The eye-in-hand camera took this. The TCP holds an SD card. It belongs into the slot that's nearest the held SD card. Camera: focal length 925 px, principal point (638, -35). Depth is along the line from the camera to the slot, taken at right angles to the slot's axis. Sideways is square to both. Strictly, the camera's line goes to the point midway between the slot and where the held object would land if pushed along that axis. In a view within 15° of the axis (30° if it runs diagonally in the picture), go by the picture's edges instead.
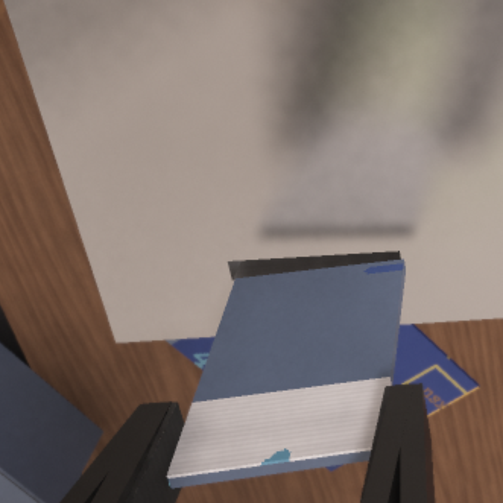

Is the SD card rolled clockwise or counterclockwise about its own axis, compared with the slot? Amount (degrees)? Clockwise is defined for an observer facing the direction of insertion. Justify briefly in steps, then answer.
Across its leading end, its midline runs from (237, 283) to (405, 263)
Matched to the slot, that would run from (236, 282) to (405, 264)
So it's rolled about 0°
Answer: 0°
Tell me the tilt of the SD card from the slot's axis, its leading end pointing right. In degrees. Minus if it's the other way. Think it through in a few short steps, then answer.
Leading end at (322, 273)
30 mm back along its center line: (280, 453)
If it were straight, that would be at (261, 454)
The difference has a component of 18.2 px right
At about 8.74 px/mm, that's 18.2 / 8.74 = 2.1 mm
Its rear end leans asin(2.1 / 30) = 4° that way, so its leading end points left
Answer: -4
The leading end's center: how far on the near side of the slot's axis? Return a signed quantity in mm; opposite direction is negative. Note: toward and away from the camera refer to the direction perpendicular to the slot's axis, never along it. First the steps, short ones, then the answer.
Leading end at (322, 273), slot at (316, 265)
Gap along the axis ≈ 4.4 mm
Pushed straight in, it lands at (329, 252)
Its miss has a component of 16.1 px to the near side
Scale that way ≈ 5.18 px/mm
Offset = 16.1 / 5.18 = 3.1 mm
Answer: 3.1
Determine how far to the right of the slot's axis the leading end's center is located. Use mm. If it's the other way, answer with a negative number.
1.2
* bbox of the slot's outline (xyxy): [227, 250, 402, 280]
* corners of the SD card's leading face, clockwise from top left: (235, 277), (404, 258), (406, 269), (238, 288)
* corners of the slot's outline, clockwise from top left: (227, 261), (399, 250), (402, 270), (232, 280)
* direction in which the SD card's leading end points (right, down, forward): [-0.14, -0.41, 0.90]
